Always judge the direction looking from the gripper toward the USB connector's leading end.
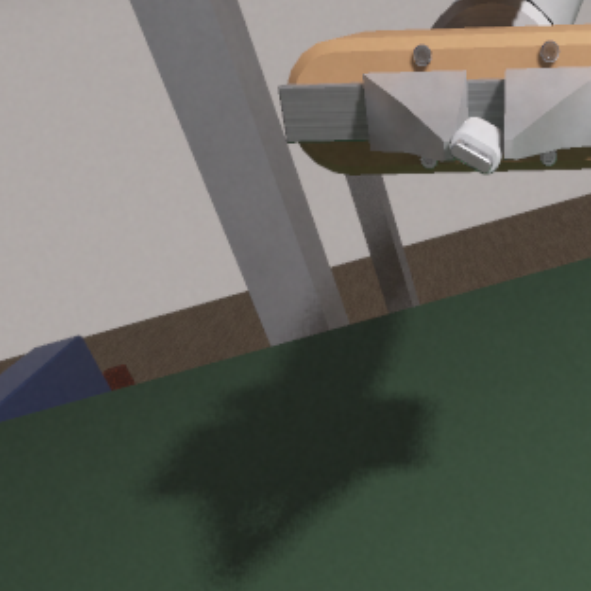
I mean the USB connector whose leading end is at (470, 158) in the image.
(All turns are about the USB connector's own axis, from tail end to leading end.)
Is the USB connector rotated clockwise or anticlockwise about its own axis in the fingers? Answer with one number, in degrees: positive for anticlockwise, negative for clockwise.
+28
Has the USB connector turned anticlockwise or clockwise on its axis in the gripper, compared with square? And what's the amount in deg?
Anticlockwise, 28°
